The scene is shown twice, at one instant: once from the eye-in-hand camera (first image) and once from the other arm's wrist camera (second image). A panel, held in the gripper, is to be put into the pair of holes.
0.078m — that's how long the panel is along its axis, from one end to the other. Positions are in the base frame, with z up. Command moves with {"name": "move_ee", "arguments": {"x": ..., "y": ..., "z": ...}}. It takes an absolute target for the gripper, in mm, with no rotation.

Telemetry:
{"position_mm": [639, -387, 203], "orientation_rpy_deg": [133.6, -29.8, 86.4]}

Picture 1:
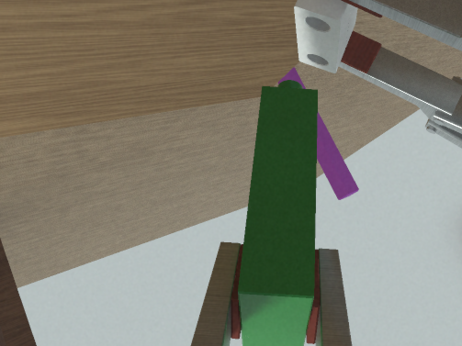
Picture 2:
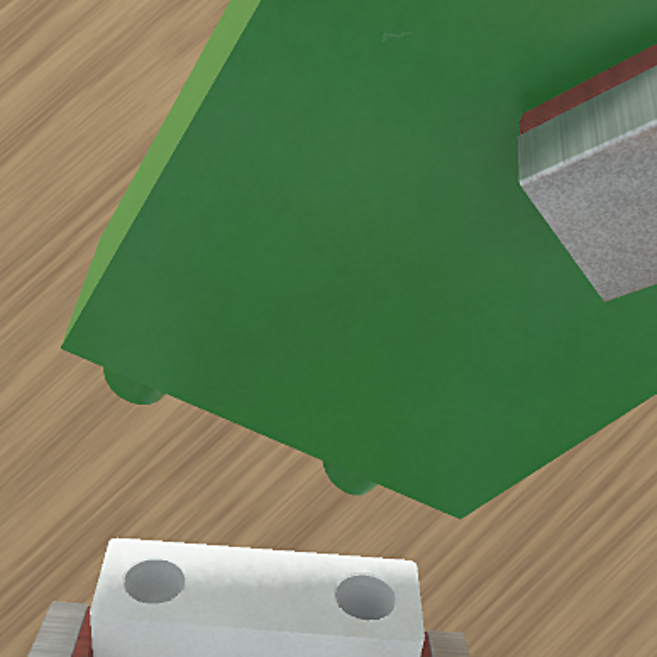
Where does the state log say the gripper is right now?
[639, -387, 203]
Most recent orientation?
[133.6, -29.8, 86.4]
